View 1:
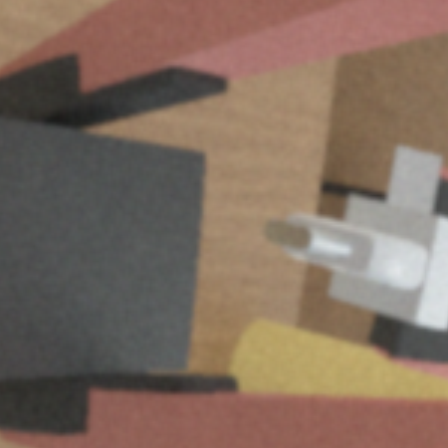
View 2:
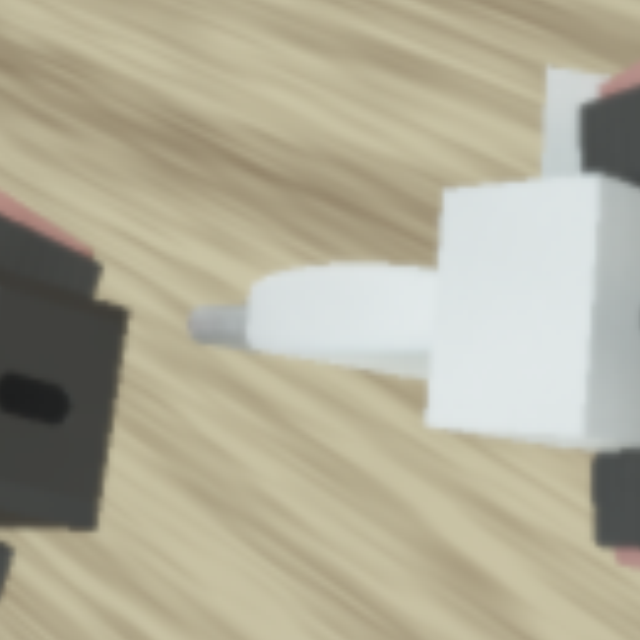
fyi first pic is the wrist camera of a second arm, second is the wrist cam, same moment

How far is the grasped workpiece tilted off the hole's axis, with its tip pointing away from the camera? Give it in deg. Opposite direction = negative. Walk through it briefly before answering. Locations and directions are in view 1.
Tip at [287, 234]
50 mm back along its center line: [428, 269]
If it were straight, that would be at [442, 253]
The difference has a component of 12.8 px further from the camera
At about 5.07 px/mm, that's 12.8 / 5.07 = 2.5 mm
Its rear end leans asin(2.5 / 50) = 3° that way, so its tip points nearer to the camera
So: -3
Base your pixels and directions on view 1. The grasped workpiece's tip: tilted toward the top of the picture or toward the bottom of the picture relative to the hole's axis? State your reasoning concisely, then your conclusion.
Tip at [287, 234]
50 mm back along its center line: [428, 269]
If it were straight, that would be at [442, 253]
The difference has a component of 16.7 px toward the bottom of the picture
At about 6.08 px/mm, that's 16.7 / 6.08 = 2.7 mm
Its rear end leans asin(2.7 / 50) = 3° that way, so its tip points toward the top of the picture
So: Up
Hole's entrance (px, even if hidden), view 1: [153, 261]
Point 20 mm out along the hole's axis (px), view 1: [253, 267]
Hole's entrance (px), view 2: [33, 399]
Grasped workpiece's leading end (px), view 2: [222, 328]
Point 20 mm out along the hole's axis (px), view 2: [160, 387]
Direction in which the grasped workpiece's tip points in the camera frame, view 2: [-0.60, -0.07, 0.80]
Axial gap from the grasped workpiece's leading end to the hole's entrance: 27.5 mm
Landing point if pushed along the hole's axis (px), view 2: [41, 352]
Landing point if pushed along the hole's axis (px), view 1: [156, 219]
